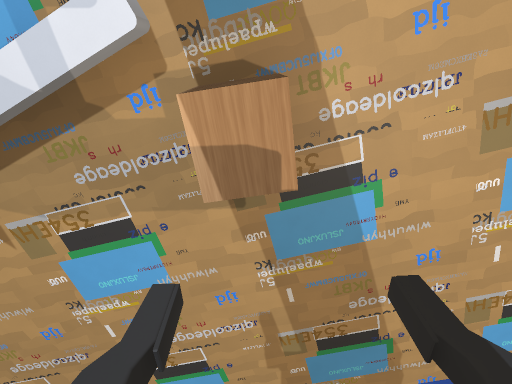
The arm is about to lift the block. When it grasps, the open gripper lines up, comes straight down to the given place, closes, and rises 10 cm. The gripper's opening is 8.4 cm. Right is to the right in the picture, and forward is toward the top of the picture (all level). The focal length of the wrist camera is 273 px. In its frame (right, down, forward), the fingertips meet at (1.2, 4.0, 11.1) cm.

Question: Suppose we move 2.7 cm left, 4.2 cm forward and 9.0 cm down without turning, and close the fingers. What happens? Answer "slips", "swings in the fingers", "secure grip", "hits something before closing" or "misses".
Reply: secure grip

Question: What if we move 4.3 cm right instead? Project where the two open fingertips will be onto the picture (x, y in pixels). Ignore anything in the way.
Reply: (287, 291) and (493, 284)

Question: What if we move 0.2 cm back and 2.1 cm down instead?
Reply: (192, 263) and (368, 257)

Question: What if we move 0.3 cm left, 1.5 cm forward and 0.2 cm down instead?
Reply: (171, 261) and (388, 253)
